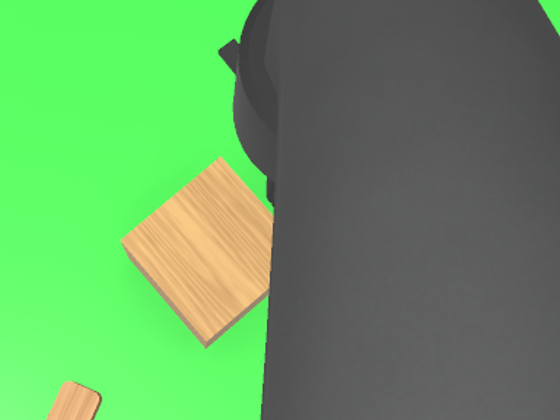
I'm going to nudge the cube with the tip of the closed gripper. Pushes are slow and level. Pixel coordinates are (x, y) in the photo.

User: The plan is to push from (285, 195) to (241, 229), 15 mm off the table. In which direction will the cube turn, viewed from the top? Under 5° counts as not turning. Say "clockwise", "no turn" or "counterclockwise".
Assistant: no turn
